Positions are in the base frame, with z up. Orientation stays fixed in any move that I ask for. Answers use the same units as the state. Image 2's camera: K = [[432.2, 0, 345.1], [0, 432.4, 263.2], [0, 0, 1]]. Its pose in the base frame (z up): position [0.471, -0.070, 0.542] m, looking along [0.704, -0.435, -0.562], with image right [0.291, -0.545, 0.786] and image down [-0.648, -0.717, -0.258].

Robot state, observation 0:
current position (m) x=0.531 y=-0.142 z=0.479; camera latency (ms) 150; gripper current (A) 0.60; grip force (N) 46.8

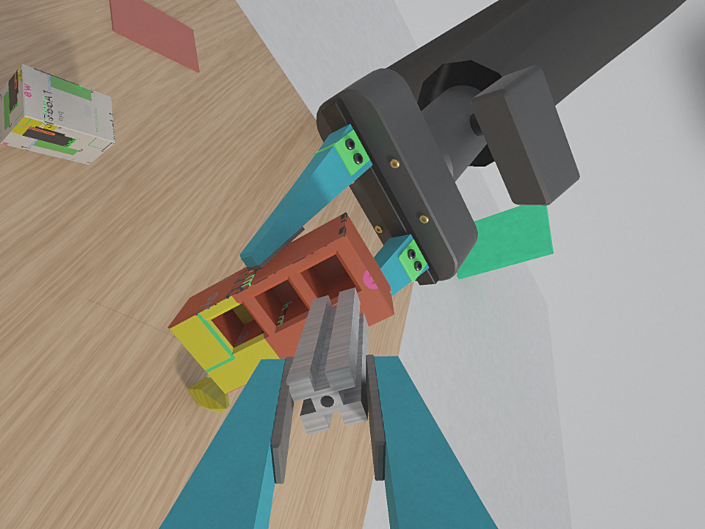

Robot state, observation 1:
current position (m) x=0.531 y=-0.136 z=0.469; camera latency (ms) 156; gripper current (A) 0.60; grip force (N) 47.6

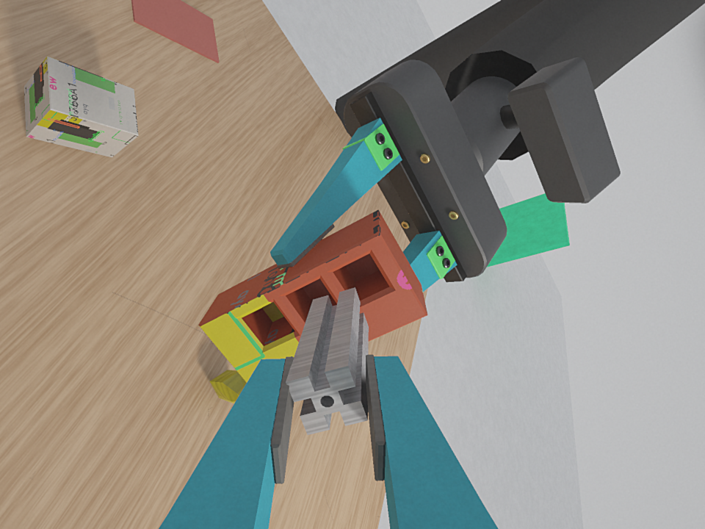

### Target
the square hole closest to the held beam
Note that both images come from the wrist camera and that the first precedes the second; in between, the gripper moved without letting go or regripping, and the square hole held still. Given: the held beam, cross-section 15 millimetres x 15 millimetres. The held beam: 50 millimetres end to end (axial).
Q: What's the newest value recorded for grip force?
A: 47.6 N
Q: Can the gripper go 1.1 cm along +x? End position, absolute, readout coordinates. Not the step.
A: x=0.542 y=-0.136 z=0.469
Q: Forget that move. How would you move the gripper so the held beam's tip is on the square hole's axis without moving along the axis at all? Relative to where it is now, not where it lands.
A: x=0.002 y=-0.001 z=0.007
